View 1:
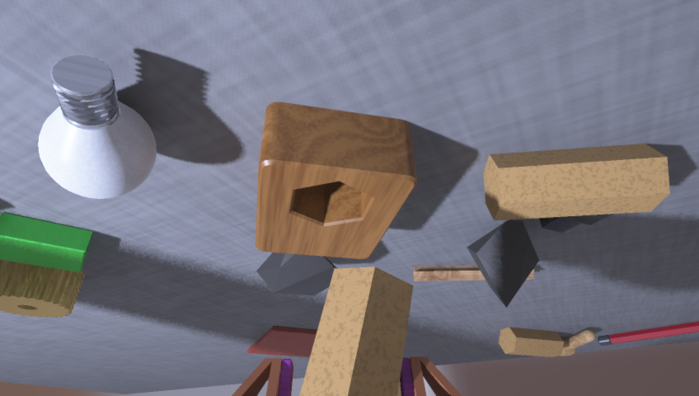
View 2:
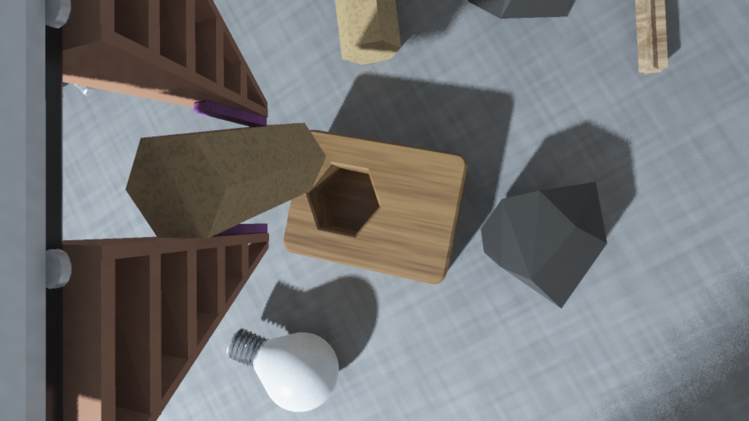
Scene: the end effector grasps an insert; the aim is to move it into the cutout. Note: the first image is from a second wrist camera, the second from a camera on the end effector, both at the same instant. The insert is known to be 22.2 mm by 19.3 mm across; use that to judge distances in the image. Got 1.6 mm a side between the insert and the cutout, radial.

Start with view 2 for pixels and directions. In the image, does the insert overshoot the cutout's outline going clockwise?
No.

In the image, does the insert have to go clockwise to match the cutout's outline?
Yes.

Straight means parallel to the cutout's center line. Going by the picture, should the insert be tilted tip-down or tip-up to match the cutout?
tip-down

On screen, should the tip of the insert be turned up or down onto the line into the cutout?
down

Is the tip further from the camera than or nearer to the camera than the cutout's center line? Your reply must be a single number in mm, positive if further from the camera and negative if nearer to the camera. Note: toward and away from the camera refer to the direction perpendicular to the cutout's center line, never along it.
10.4

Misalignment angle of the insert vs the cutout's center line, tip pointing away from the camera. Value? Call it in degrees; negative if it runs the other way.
-1

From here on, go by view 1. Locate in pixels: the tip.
[372, 286]

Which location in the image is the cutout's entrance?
[330, 205]

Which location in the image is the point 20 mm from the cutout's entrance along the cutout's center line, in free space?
[329, 268]

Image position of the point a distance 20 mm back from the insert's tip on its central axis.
[354, 368]

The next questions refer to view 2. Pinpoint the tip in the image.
[290, 157]

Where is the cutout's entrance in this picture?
[342, 199]

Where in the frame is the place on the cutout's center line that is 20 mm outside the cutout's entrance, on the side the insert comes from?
[325, 196]

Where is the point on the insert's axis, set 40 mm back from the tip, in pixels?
[205, 180]

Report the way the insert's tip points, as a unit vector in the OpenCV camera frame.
[0.26, -0.22, 0.94]

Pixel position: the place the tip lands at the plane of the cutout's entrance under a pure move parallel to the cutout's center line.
[320, 167]

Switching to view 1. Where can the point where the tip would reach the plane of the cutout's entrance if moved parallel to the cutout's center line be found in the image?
[368, 191]
